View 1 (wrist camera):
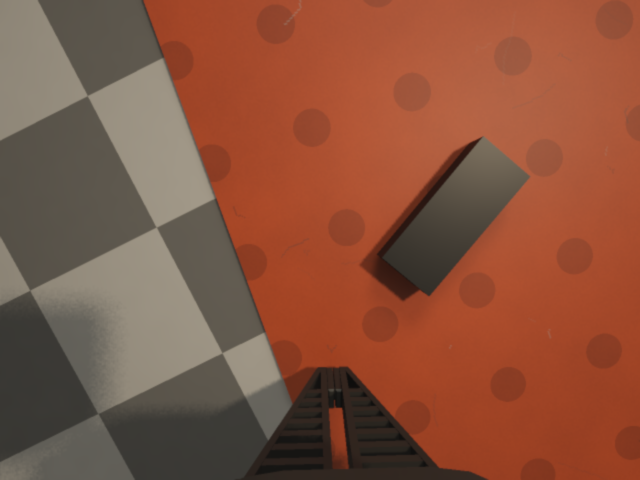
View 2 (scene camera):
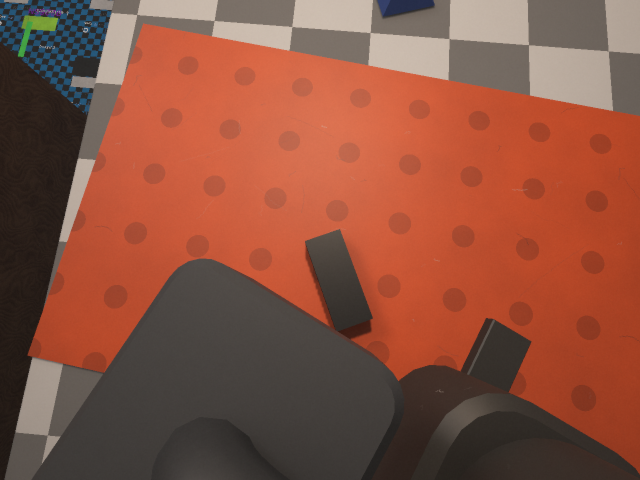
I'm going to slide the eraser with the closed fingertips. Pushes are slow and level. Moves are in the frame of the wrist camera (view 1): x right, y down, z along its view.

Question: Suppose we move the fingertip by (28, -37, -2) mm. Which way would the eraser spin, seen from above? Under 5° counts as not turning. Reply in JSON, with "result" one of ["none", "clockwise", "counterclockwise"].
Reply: {"result": "none"}

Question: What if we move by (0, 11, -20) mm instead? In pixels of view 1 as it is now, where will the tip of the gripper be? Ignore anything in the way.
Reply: (335, 436)
